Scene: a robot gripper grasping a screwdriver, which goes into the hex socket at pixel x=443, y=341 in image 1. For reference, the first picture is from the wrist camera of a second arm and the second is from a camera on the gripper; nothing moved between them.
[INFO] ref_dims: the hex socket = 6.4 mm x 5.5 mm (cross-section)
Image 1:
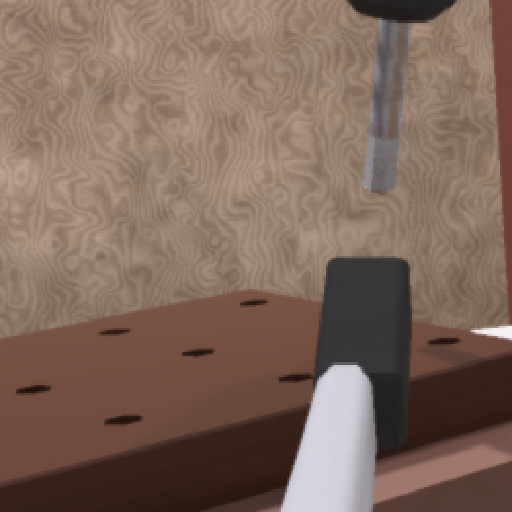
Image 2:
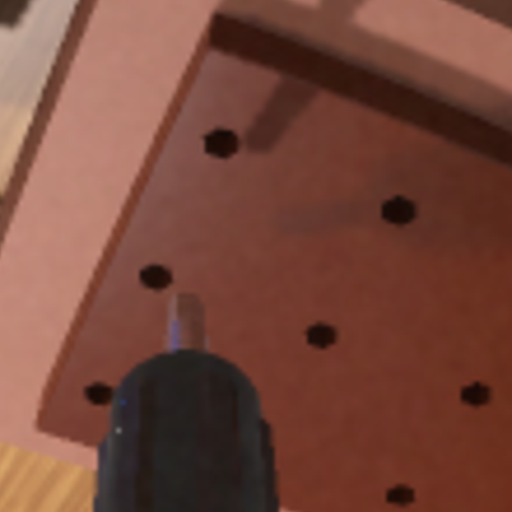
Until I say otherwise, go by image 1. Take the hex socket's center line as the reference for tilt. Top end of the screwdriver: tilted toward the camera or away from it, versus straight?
Toward

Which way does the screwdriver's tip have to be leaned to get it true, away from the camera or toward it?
Toward

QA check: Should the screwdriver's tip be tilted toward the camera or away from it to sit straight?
The tip should be tilted 11° toward the camera.

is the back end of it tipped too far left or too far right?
right

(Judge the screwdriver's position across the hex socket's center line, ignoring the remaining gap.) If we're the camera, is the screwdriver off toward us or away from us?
away from us

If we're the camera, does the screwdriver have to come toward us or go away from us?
toward us

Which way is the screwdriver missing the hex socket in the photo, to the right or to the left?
It's missing it to the left.

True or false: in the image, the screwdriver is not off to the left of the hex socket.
False
